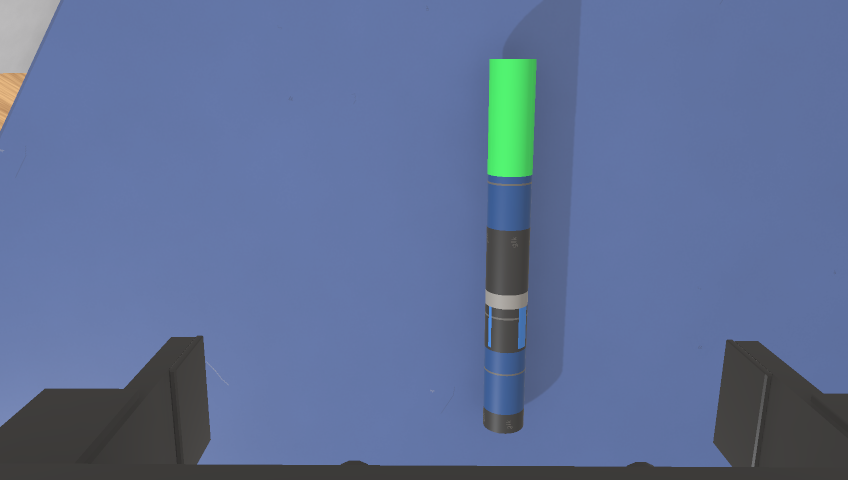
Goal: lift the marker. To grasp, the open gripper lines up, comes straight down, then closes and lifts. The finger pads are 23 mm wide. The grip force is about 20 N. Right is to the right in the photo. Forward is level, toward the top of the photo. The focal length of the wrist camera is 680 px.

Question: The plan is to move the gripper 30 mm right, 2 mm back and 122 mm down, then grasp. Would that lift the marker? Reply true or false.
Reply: true
